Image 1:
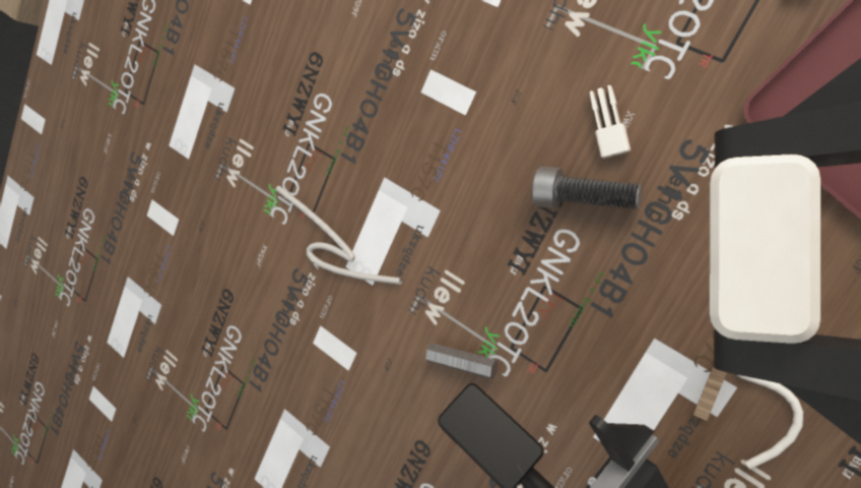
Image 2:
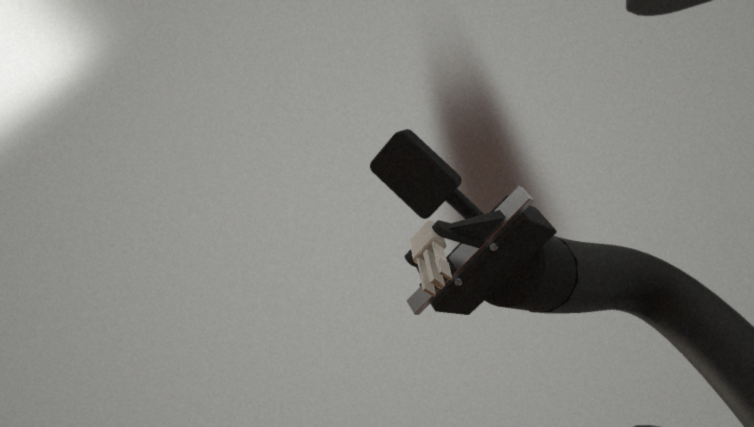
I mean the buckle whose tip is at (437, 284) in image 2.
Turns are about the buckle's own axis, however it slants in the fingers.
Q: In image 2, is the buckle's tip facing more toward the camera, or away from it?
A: toward

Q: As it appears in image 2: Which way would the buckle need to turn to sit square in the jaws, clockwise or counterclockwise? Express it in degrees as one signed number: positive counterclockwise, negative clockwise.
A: 0
